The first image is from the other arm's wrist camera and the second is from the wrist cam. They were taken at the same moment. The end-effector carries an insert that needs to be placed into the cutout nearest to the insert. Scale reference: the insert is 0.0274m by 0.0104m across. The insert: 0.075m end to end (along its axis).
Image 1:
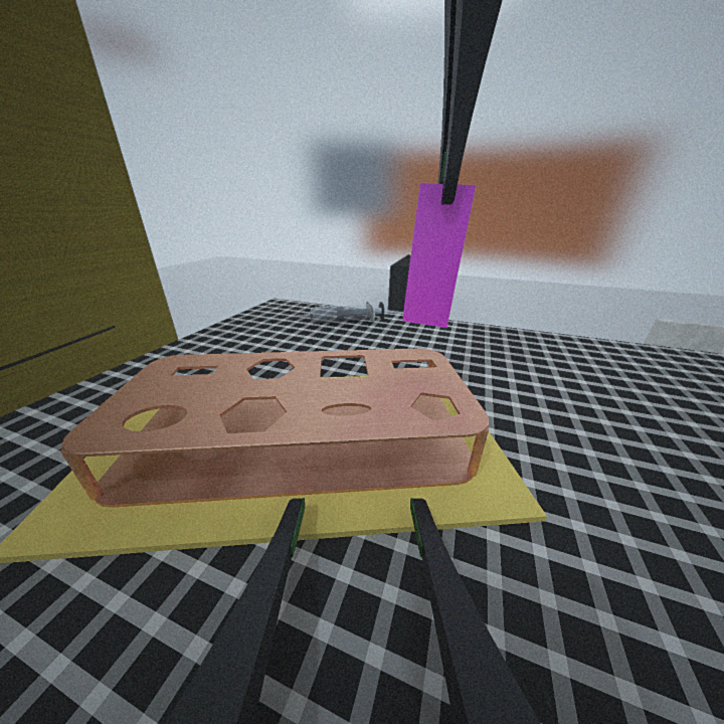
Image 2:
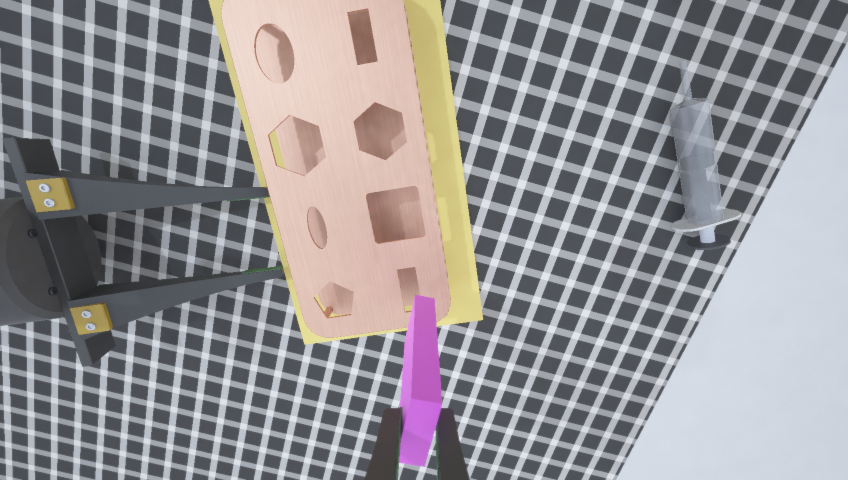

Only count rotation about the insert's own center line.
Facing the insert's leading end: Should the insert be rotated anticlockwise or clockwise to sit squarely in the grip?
clockwise
